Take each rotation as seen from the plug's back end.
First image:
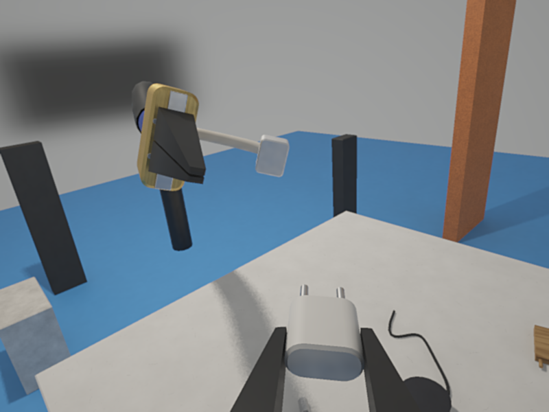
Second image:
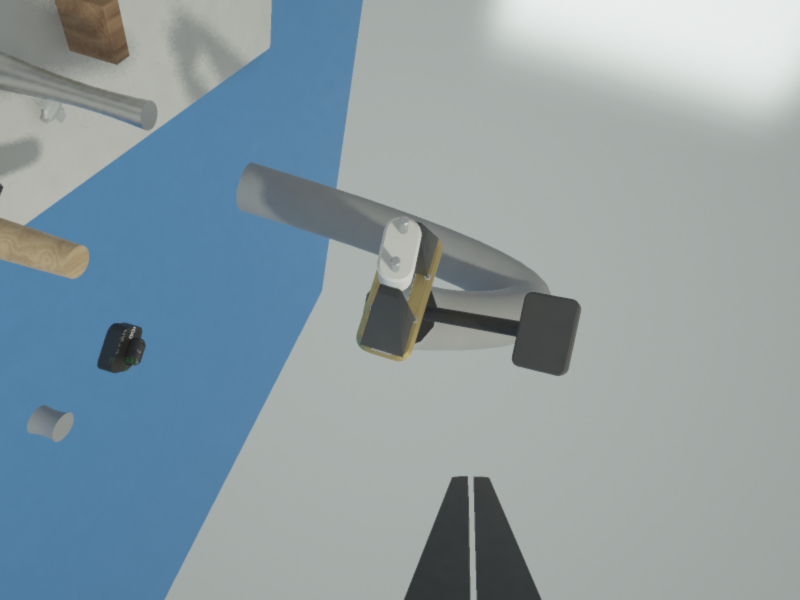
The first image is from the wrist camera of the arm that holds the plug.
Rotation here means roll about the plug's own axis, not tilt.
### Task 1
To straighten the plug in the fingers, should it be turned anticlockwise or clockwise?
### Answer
anticlockwise

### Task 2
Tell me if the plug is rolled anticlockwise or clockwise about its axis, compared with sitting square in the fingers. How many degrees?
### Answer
5.4° clockwise

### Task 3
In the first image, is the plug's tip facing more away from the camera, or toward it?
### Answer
away
